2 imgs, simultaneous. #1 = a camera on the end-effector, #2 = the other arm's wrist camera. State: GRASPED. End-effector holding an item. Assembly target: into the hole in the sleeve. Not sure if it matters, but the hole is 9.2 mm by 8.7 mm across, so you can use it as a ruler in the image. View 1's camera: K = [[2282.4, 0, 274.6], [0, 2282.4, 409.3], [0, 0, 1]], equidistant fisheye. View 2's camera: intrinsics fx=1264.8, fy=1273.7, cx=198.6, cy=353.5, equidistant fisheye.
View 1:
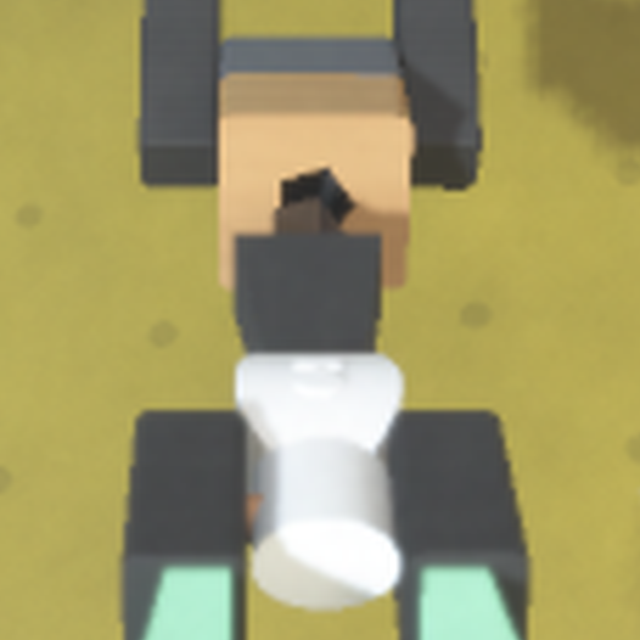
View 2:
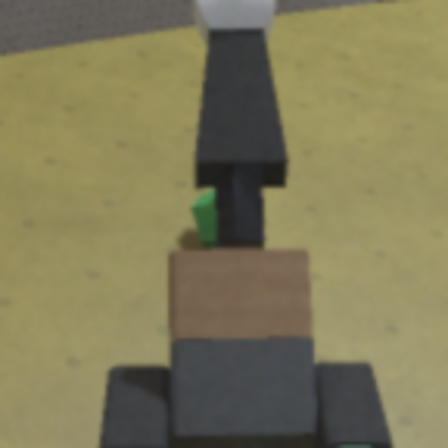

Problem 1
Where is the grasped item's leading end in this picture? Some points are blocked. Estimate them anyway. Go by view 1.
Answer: [305, 230]
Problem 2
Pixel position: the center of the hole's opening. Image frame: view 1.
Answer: [313, 204]
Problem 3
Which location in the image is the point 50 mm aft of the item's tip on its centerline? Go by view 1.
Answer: [316, 422]
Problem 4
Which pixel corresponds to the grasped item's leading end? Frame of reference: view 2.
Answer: [243, 249]
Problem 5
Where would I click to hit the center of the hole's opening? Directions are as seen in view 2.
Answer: [237, 279]
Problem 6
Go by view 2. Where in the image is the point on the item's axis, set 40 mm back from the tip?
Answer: [236, 43]
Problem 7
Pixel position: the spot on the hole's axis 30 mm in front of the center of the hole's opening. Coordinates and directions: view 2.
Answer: [232, 121]
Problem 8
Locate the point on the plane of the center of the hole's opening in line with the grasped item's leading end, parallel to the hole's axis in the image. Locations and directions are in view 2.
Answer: [244, 281]
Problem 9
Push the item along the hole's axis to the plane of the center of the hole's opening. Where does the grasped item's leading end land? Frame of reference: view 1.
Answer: [304, 210]
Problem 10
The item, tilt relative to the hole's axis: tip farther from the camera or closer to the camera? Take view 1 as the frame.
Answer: farther
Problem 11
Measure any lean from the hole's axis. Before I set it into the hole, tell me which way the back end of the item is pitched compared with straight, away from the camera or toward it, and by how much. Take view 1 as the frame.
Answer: Toward the camera by 2°
